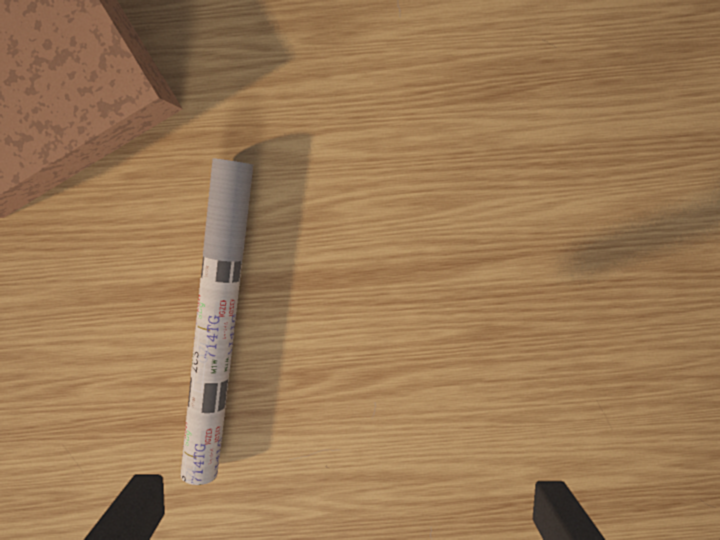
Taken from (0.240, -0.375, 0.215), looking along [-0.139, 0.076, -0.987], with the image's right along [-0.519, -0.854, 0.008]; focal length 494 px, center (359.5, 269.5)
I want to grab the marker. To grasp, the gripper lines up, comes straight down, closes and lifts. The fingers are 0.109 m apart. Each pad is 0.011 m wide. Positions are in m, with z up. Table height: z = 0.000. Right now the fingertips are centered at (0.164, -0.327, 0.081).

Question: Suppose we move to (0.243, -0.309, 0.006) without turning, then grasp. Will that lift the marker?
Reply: Yes

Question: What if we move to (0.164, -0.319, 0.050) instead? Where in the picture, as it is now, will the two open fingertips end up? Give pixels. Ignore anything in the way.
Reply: (180, 452) and (483, 457)

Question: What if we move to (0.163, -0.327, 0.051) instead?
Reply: (199, 446) and (505, 451)

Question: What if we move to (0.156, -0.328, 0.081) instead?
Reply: (185, 514) and (550, 519)

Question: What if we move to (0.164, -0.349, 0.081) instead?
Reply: (229, 457) and (601, 463)

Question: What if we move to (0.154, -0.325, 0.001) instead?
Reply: (242, 407) and (479, 411)

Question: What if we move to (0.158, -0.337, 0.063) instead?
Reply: (222, 460) and (549, 465)

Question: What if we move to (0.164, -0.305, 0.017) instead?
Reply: (180, 427) and (436, 432)
